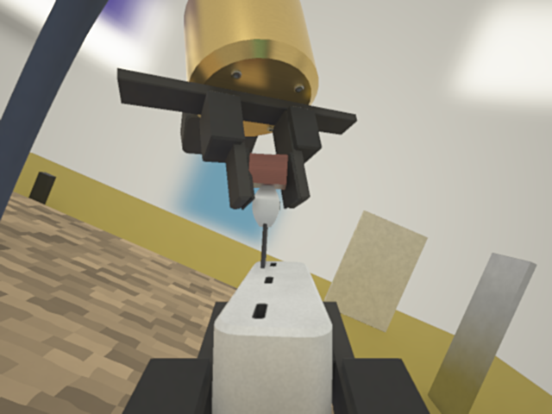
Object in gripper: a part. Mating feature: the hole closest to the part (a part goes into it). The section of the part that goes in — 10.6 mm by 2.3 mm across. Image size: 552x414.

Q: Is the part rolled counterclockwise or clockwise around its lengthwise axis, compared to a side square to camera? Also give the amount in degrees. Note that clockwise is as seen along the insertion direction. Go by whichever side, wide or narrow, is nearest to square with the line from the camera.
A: 3° clockwise

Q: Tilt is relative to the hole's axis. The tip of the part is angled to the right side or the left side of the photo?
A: It is angled to the left side.

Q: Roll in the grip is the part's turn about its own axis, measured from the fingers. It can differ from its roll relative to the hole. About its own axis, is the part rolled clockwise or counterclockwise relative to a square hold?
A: clockwise

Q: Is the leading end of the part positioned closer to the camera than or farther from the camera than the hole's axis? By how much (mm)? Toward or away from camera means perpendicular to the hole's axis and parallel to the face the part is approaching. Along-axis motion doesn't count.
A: Can't tell exactly from this view: probably between 15.0 mm closer and 3.0 mm closer. A closer look or another angle would help.
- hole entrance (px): (273, 264)
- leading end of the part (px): (263, 266)
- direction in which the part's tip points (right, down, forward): [-0.06, 1.00, -0.04]

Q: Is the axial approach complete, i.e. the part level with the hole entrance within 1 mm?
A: yes
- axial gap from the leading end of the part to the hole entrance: 0.2 mm
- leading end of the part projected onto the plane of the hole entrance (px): (263, 267)
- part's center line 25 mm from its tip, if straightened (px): (264, 216)
